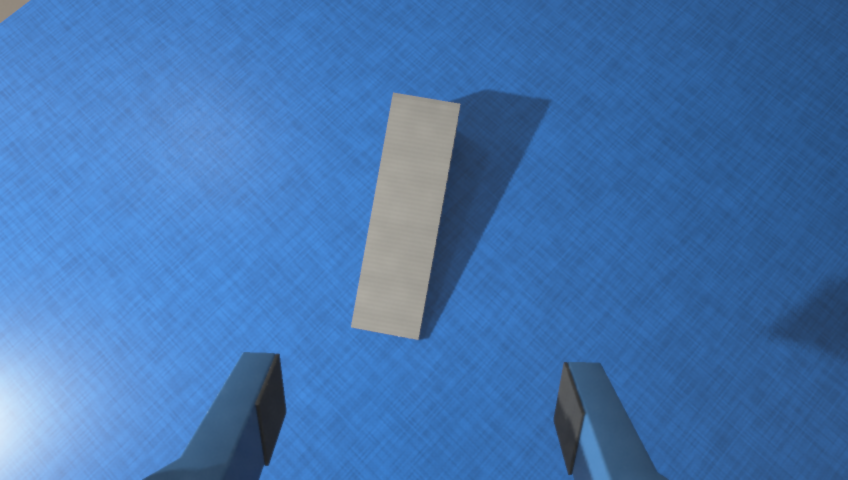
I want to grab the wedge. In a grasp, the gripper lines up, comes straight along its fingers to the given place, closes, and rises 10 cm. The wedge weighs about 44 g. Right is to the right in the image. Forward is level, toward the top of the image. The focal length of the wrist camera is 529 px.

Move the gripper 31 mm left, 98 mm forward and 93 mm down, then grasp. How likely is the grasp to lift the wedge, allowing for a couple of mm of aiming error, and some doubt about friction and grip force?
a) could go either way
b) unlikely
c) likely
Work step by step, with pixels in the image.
Open fingertips: [279, 162] and [430, 167]
Their height above the table: 10 mm
Way in: a finger hits the wedge at [443, 200].
Answer: b
